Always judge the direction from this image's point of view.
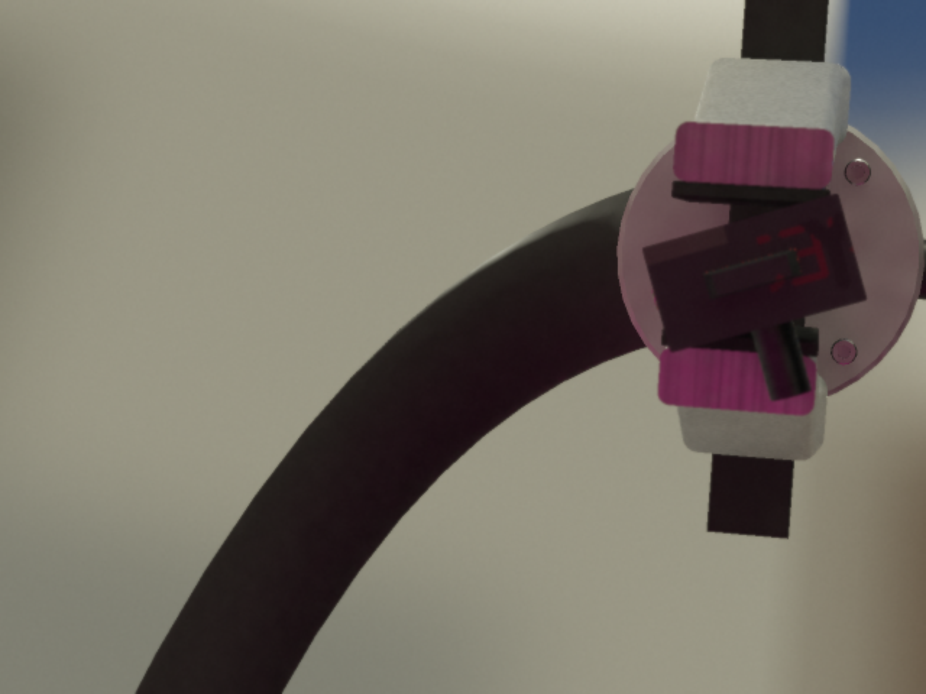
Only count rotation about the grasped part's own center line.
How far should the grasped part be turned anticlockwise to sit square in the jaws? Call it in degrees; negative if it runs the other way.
-19.3
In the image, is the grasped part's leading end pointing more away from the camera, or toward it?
Toward
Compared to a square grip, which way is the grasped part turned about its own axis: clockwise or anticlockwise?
Anticlockwise
